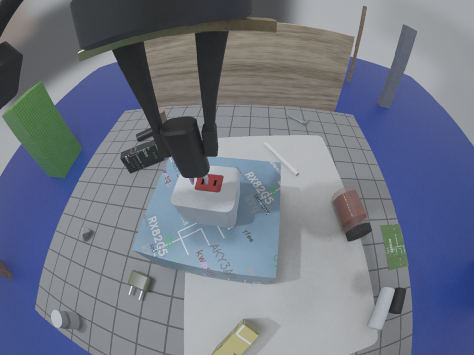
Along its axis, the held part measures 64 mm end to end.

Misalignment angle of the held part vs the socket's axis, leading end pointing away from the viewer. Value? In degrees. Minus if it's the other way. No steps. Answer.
2
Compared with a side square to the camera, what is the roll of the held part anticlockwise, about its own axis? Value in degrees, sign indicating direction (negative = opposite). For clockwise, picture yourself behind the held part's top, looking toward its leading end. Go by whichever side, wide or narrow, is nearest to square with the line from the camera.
-25
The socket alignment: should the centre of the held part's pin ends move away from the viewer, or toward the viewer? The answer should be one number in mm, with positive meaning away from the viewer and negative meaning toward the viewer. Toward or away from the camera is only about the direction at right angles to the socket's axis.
16.8
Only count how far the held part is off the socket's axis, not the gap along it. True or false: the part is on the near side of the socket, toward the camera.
True
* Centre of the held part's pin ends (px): (200, 181)
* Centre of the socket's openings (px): (209, 182)
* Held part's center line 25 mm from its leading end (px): (192, 163)
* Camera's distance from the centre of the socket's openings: 19.5 cm
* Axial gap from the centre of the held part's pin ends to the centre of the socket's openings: 26.6 mm
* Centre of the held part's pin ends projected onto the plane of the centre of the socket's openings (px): (205, 197)
